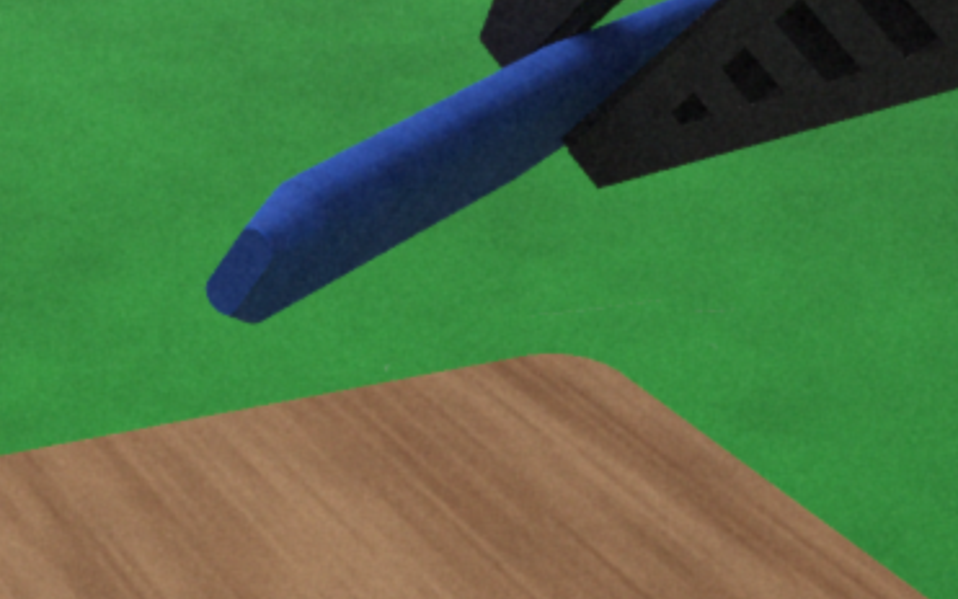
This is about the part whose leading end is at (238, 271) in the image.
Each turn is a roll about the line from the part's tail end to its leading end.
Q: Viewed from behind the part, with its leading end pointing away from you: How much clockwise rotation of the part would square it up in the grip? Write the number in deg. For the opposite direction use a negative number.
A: -7.6

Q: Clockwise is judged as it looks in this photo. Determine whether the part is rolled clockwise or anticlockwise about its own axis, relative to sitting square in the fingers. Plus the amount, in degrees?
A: Anticlockwise, 7.6°

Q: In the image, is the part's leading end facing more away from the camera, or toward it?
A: Toward

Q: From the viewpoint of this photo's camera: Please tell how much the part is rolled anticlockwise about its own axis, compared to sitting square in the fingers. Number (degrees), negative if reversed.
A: 7.6

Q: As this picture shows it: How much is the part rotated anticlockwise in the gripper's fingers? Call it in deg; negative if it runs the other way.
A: 7.6
